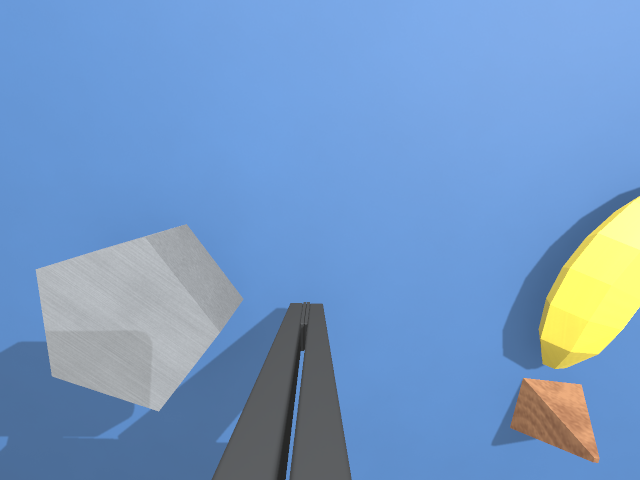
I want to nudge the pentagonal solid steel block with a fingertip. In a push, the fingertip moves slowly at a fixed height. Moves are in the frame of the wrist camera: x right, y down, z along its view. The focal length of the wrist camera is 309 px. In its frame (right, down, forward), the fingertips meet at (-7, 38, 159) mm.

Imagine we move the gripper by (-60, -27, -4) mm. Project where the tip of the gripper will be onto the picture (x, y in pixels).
(186, 261)

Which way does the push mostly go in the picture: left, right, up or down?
left

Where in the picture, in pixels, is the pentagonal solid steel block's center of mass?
(147, 310)

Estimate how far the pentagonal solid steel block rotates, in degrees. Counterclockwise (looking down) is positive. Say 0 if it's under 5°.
26

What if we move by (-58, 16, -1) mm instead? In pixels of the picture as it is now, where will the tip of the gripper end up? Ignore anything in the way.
(193, 347)

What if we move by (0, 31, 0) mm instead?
(306, 374)
